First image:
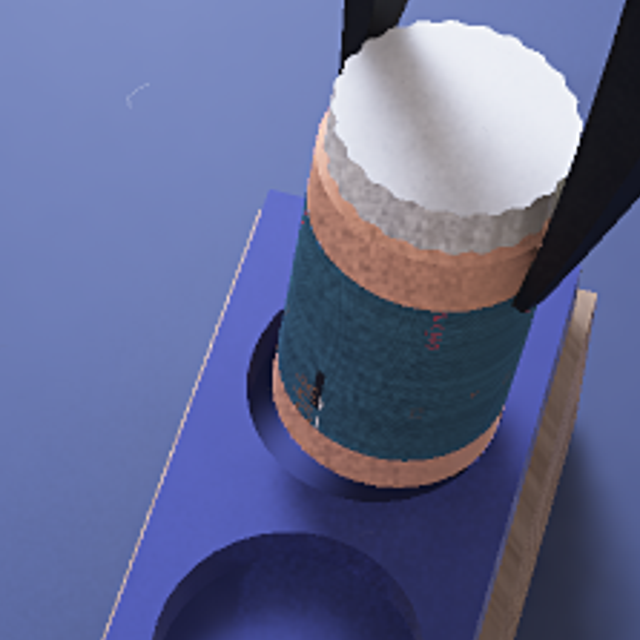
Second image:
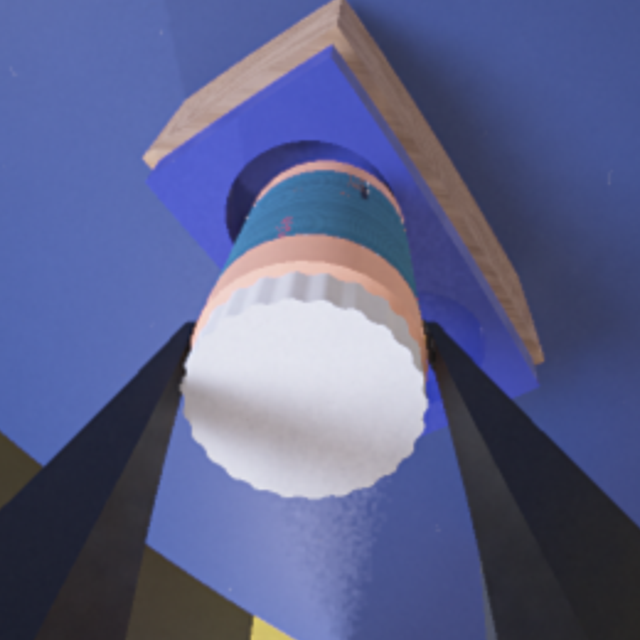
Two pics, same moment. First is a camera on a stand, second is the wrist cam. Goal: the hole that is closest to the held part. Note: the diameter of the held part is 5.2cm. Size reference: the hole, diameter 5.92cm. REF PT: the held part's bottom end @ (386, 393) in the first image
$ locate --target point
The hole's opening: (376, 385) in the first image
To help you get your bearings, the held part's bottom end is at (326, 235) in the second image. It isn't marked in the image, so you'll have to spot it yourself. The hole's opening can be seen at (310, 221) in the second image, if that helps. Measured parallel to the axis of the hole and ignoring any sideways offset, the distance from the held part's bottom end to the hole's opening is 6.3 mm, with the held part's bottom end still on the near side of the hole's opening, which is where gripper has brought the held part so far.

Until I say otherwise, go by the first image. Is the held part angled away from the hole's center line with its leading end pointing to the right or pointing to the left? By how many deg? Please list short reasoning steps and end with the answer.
Leading end at (386, 393)
50 mm back along its center line: (420, 260)
If it were straight, that would be at (389, 280)
The difference has a component of 30.8 px to the right
At about 4.82 px/mm, that's 30.8 / 4.82 = 6.4 mm
Its back end leans asin(6.4 / 50) = 7° that way, so its leading end points to the left
Answer: 7° left
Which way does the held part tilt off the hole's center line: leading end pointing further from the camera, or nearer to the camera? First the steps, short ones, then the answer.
Leading end at (386, 393)
50 mm back along its center line: (420, 260)
If it were straight, that would be at (389, 280)
The difference has a component of 22.6 px further from the camera
At about 4.13 px/mm, that's 22.6 / 4.13 = 5.5 mm
Its back end leans asin(5.5 / 50) = 6° that way, so its leading end points nearer to the camera
Answer: Nearer
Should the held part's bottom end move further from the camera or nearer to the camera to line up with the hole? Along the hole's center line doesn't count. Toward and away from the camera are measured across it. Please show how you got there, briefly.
The first image: leading end at (386, 393), hole at (376, 385)
The second image: leading end at (326, 235), hole at (310, 221)
Let g be the gap along the axis, d the offset away from the first image's camera, and s the offset to the right in the first image
s ≈ 2.3 mm
In the first image it looks -1.9 mm out along the axis: 0.47 g + 0.88 d = -1.9
In the second image it looks 4.0 mm out along the axis: 0.49 g - 0.48 d - 0.73 s = 4.0
Solving: g = 6.2 mm, d = -5.5 mm
Answer: Further
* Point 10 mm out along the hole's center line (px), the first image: (376, 364)
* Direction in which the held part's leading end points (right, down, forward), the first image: [-0.12, 0.57, 0.81]
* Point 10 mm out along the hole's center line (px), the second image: (308, 236)
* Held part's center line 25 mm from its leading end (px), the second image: (322, 265)
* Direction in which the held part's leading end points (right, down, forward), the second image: [0.07, -0.44, 0.89]
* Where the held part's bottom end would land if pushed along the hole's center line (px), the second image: (327, 226)
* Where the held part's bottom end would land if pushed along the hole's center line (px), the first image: (385, 406)
